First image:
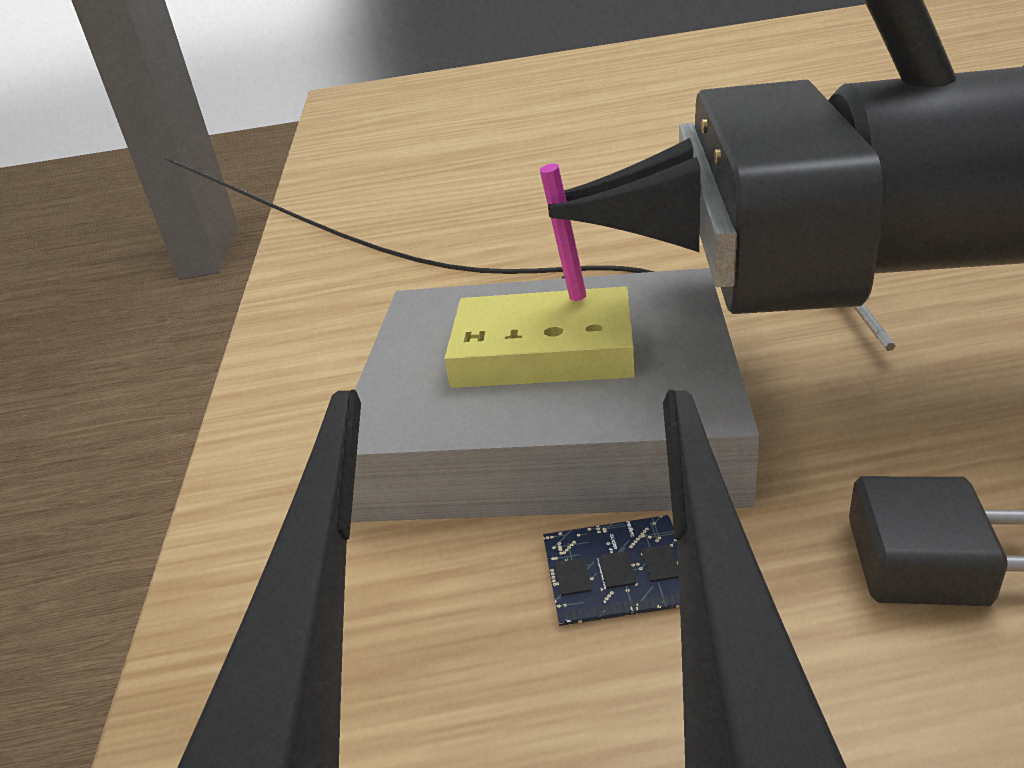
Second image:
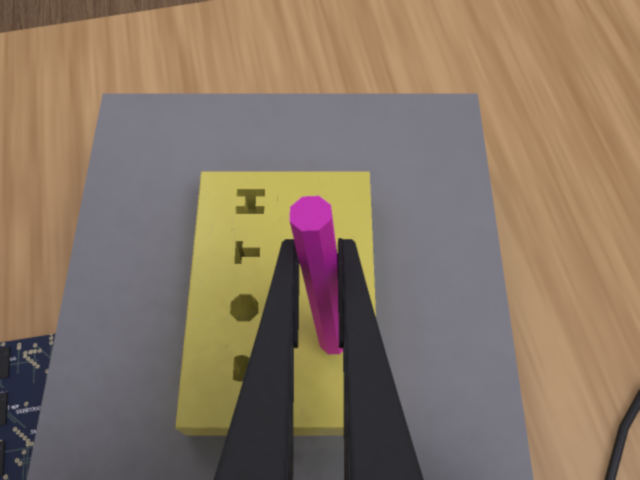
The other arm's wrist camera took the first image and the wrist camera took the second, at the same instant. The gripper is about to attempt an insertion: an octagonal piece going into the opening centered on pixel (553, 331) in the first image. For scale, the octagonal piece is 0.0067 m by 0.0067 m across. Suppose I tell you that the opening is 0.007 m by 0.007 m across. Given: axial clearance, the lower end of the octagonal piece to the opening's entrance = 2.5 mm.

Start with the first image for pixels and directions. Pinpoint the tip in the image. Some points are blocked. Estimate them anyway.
x=578, y=296
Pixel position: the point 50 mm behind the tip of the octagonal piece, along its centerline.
x=551, y=179
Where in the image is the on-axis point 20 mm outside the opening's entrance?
x=548, y=283
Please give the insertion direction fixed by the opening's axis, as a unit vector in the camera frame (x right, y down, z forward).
[0.12, 0.83, 0.55]
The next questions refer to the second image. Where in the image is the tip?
x=333, y=341
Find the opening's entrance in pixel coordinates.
x=244, y=307
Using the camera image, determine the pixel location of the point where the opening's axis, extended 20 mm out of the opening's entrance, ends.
x=233, y=278
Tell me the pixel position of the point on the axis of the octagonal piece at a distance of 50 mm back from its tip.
x=313, y=227
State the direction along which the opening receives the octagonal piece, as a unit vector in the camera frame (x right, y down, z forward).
[0.00, 0.43, 0.90]
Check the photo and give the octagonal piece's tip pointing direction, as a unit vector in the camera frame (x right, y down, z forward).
[0.09, 0.53, 0.84]
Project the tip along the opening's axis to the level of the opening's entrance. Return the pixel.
x=333, y=343
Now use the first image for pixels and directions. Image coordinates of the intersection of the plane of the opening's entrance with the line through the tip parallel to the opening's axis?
x=578, y=301
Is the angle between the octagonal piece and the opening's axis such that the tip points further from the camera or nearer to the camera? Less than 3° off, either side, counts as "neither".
Further
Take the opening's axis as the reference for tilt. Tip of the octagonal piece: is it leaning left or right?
Right.
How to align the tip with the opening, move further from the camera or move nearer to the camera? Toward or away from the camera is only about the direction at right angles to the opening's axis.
Nearer
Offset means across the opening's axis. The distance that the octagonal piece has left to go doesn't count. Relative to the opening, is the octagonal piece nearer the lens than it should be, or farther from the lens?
Farther
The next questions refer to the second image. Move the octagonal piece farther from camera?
Yes
